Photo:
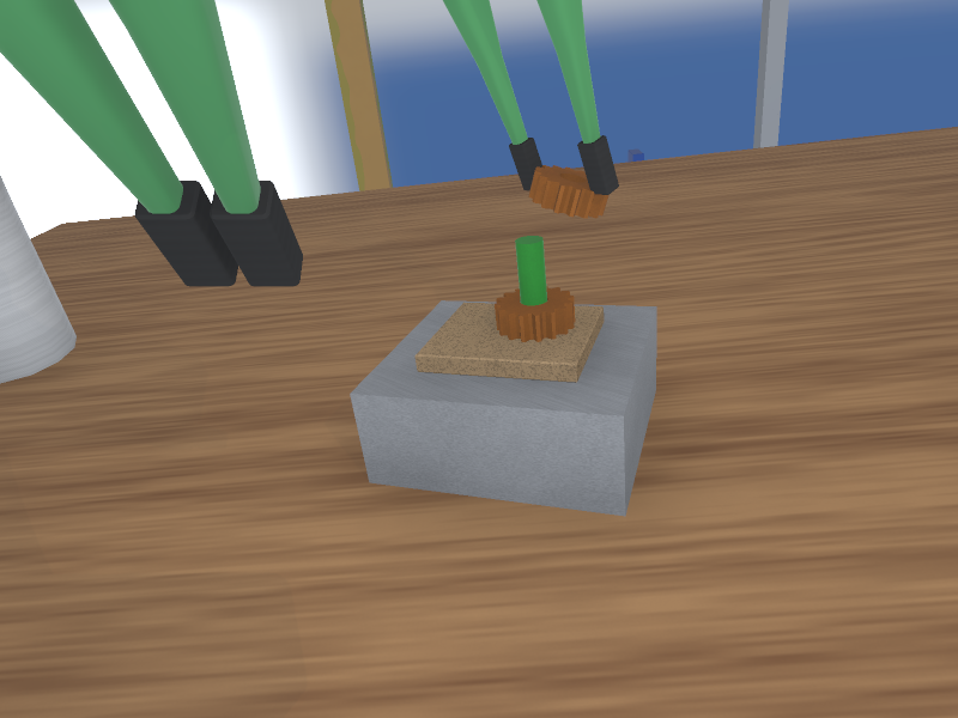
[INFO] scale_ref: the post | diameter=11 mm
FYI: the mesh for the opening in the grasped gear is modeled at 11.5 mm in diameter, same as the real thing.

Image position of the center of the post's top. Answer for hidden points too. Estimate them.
(529, 239)
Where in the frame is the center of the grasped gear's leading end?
(566, 204)
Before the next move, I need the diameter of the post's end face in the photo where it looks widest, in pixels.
28
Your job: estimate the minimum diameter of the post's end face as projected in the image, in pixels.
8
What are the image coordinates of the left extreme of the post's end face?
(515, 240)
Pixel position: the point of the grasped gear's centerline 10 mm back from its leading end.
(572, 181)
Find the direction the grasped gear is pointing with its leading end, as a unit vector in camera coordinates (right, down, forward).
[-0.20, 0.85, 0.50]
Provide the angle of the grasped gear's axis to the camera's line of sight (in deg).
74
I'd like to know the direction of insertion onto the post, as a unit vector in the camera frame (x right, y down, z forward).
[0.11, 0.89, 0.44]
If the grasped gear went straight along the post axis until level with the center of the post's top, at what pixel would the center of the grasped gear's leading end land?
(566, 216)
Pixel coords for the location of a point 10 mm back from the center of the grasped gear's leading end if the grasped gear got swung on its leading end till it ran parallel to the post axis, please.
(564, 180)
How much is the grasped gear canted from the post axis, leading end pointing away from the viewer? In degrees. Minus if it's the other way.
+3
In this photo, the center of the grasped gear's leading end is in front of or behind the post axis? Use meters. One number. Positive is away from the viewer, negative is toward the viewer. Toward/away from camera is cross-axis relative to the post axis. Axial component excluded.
+0.0287
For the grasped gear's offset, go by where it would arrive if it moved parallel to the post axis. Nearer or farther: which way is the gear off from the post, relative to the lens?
Farther
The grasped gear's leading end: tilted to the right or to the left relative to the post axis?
left
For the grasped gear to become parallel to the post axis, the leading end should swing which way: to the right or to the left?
right
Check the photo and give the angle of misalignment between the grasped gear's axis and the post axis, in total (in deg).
18
